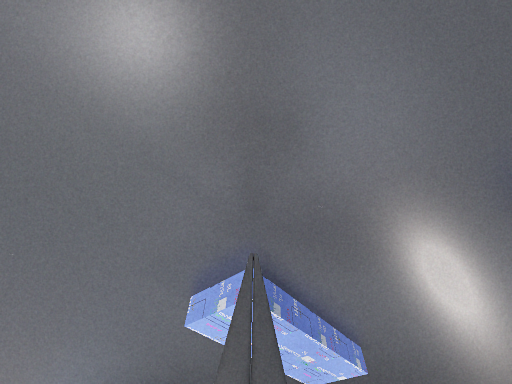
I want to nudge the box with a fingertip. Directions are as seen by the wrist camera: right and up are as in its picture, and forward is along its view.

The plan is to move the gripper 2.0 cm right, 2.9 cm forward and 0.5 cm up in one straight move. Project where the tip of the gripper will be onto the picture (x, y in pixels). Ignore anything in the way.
[286, 236]

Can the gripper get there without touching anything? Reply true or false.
false
